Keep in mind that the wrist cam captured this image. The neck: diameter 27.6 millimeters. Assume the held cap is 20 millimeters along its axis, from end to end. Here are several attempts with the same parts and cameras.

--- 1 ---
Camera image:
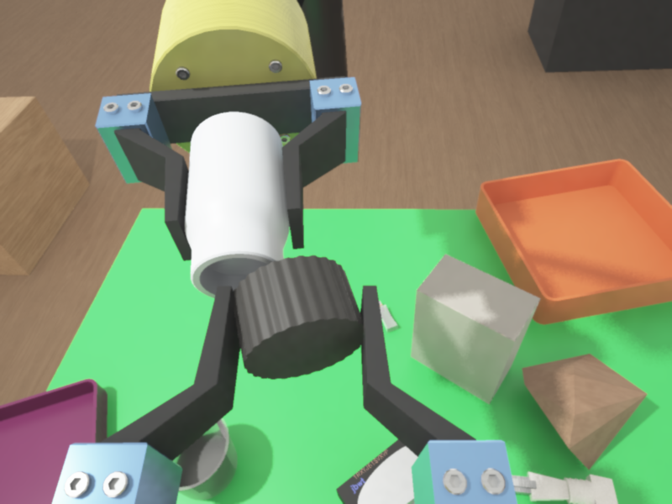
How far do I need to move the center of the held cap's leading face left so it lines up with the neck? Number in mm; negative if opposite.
15
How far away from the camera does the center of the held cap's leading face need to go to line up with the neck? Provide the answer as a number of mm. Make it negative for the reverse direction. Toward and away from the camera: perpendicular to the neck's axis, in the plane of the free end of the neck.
-3
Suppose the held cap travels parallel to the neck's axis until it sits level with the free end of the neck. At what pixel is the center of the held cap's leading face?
(289, 282)

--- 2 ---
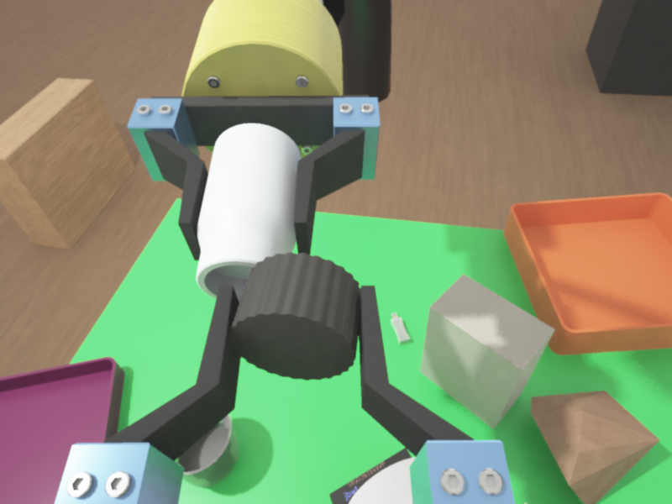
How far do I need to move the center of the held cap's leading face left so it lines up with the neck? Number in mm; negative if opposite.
20
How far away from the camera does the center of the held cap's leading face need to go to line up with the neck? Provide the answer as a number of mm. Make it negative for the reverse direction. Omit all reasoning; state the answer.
5
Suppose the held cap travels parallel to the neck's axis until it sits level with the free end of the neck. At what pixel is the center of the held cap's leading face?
(305, 282)

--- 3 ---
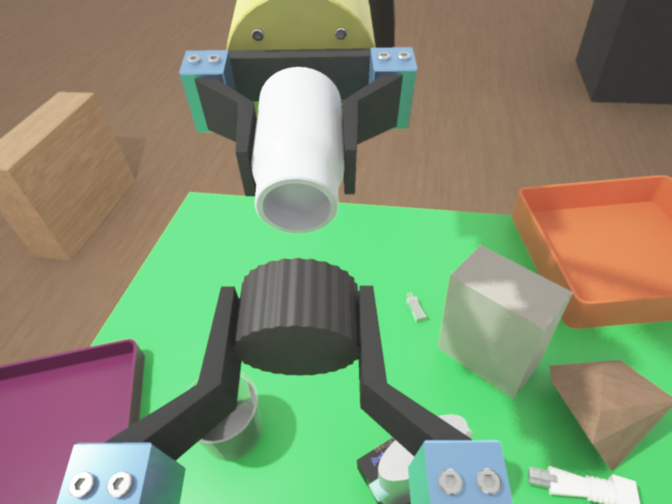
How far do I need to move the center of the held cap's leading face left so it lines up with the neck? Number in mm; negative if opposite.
2
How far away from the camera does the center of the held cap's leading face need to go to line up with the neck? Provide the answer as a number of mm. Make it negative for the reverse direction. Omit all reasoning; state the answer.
-6
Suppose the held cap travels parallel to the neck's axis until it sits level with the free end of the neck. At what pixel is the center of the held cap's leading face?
(302, 221)

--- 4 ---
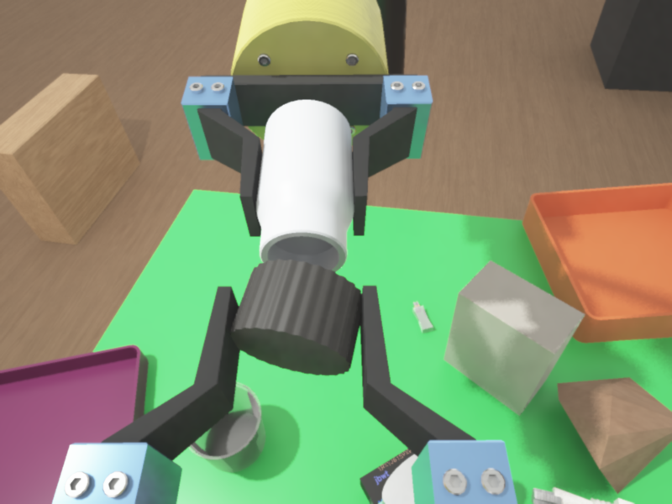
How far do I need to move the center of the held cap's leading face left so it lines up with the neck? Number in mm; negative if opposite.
2
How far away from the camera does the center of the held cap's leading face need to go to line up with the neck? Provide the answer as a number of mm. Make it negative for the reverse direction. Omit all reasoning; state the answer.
-1
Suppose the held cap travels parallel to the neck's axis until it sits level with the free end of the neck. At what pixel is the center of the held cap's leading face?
(308, 260)

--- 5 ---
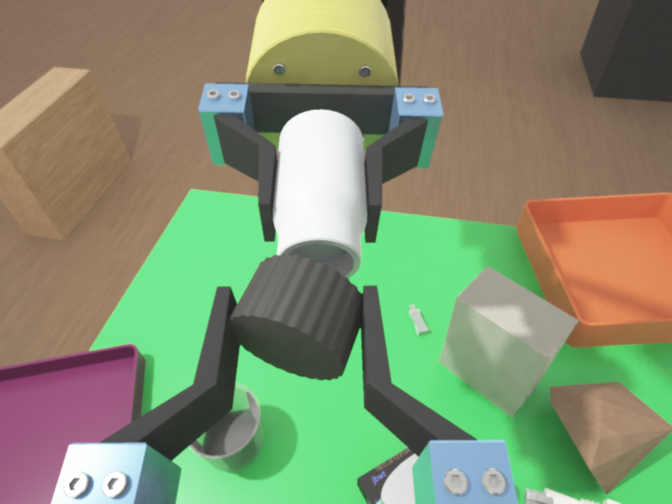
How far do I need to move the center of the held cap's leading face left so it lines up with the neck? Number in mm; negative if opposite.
-2
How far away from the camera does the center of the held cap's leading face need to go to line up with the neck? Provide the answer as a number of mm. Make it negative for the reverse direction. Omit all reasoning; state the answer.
3
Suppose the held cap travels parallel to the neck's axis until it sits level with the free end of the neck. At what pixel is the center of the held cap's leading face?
(312, 259)

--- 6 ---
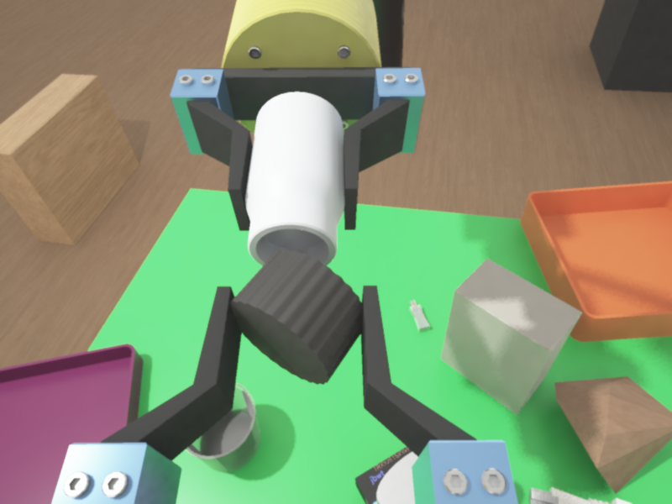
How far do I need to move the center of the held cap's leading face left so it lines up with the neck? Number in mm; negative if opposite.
8
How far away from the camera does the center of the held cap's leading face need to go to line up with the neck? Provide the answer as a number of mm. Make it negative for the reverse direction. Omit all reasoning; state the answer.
-5
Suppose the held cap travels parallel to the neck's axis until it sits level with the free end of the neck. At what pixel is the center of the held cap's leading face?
(318, 260)
